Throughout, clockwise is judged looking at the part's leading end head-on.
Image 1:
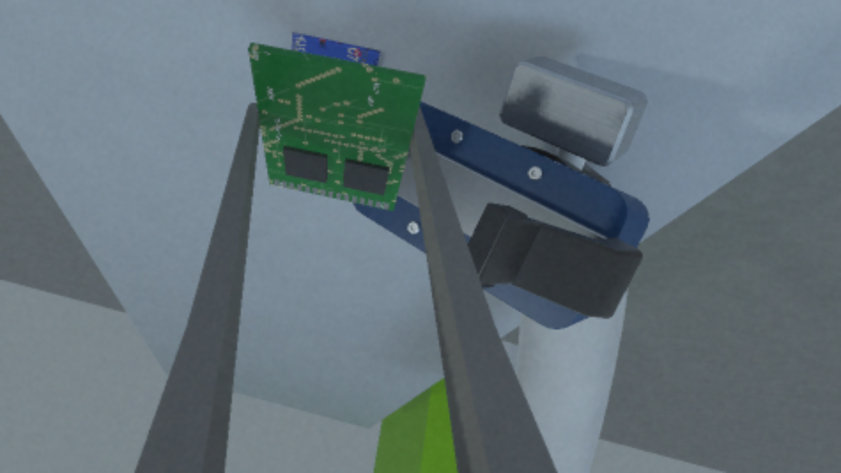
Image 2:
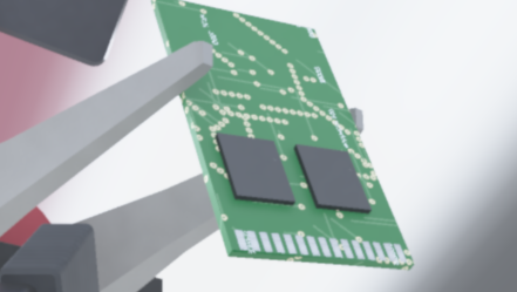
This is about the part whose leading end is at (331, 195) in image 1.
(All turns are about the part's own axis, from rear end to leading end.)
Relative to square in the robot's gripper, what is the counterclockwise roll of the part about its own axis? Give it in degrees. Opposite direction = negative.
13
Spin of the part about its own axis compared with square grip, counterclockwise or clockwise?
counterclockwise
